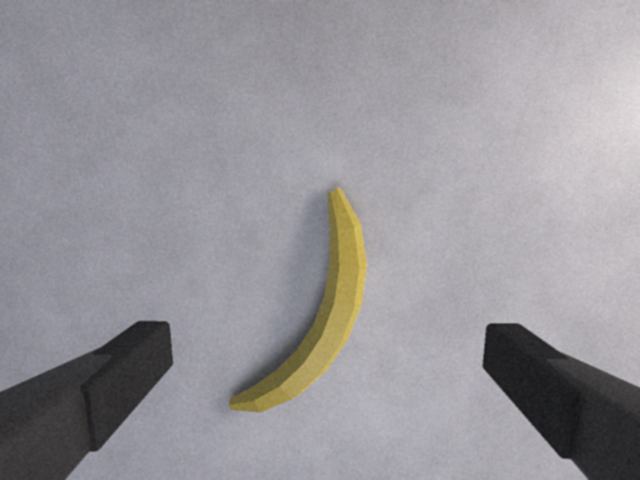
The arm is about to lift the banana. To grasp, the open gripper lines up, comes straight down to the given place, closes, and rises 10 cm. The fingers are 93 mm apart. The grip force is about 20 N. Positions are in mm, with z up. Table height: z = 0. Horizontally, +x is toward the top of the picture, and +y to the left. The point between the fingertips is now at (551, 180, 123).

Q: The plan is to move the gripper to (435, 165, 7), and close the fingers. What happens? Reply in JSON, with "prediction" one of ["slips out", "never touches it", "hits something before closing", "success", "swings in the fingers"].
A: {"prediction": "hits something before closing"}

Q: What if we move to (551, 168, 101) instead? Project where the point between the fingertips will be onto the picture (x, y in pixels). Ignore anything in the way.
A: (358, 315)

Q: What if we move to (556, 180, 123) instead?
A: (326, 327)

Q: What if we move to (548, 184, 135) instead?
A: (310, 376)

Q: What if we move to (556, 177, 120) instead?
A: (338, 323)
